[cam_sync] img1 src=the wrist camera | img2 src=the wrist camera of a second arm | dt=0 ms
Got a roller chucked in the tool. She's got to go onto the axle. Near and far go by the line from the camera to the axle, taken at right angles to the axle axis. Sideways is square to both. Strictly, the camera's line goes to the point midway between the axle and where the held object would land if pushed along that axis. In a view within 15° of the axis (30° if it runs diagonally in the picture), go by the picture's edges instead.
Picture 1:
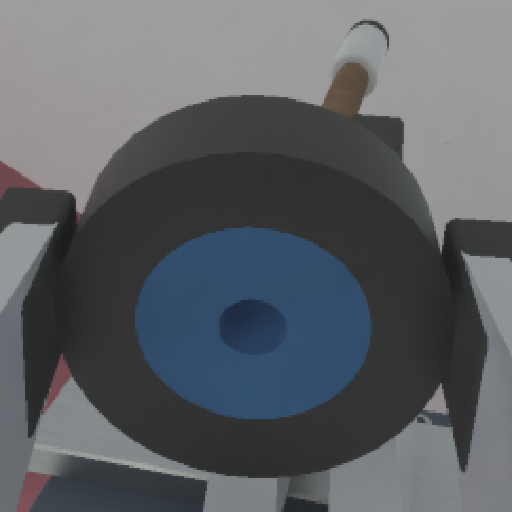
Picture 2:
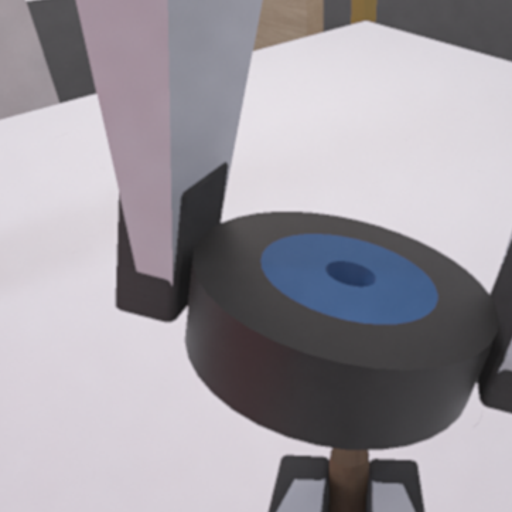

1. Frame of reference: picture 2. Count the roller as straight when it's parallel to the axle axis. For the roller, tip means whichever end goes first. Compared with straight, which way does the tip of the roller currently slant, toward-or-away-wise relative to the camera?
Away from the camera
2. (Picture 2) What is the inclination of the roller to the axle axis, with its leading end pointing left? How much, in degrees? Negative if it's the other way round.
10.8
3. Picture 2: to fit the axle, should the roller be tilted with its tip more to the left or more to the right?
right
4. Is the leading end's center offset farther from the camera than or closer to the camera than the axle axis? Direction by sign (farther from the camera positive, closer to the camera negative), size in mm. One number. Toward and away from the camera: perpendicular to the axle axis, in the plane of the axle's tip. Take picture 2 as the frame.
-1
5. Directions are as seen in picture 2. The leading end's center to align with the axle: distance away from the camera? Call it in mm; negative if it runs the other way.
1
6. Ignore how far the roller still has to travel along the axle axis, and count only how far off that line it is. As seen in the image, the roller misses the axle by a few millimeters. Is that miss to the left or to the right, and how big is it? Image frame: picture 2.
To the left, 4 mm
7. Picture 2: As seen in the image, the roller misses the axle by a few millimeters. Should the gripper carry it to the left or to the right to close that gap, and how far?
To the right, 4 mm
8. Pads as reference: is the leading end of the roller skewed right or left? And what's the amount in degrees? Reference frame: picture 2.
0.0°
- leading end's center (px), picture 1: [257, 250]
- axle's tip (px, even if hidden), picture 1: [312, 175]
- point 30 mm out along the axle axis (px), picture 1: [271, 274]
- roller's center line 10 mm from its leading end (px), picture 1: [254, 302]
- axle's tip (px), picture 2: [349, 454]
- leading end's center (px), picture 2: [332, 347]
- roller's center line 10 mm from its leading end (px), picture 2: [345, 296]
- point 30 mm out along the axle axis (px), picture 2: [356, 300]
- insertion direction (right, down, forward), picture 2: [-0.04, 0.95, 0.31]
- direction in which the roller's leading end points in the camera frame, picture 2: [-0.23, 0.86, 0.45]
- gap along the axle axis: 22 mm
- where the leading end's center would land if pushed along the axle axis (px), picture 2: [328, 458]
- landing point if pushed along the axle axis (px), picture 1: [289, 182]
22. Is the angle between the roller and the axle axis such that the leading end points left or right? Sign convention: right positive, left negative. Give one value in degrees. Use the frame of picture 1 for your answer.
-13.7
